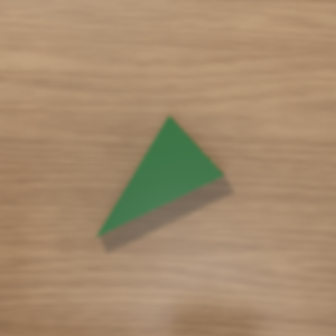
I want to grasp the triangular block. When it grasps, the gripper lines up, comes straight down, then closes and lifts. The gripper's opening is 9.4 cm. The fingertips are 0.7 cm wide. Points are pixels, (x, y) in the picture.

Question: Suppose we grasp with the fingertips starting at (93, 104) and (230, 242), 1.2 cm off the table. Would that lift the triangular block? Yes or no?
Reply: Yes
